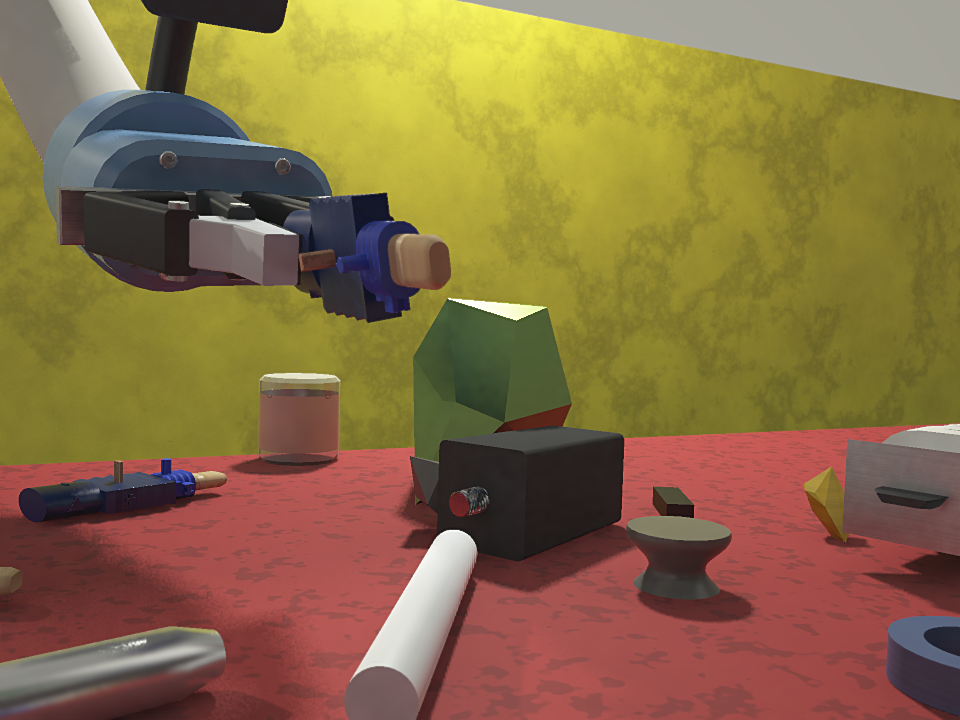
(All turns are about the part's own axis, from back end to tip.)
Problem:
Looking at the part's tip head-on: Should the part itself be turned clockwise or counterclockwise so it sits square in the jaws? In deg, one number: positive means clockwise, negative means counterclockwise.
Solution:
+7.9
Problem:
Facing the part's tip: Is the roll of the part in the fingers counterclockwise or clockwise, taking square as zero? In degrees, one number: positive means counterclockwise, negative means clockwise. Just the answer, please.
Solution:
+7.9
